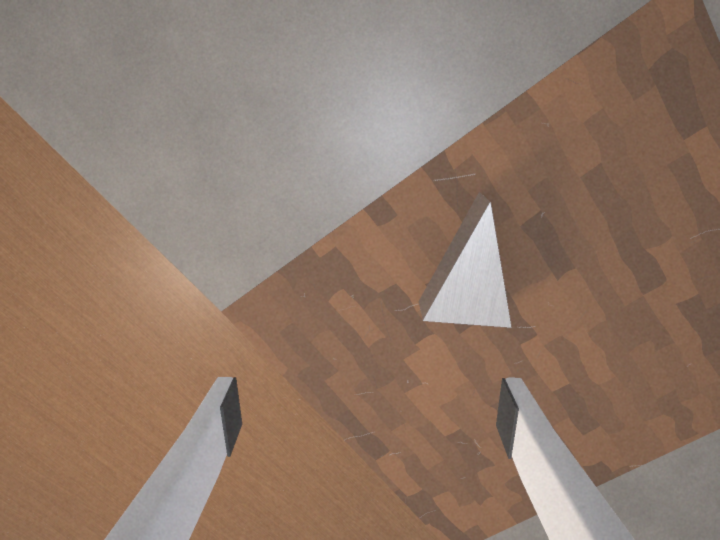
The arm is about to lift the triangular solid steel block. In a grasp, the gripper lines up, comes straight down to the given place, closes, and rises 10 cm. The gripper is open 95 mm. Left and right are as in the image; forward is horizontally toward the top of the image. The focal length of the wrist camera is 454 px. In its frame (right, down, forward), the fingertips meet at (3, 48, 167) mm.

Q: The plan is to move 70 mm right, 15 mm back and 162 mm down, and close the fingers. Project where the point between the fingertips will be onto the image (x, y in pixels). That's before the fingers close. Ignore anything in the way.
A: (467, 271)

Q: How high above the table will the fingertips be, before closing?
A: 15 mm

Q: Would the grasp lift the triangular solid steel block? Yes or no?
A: Yes
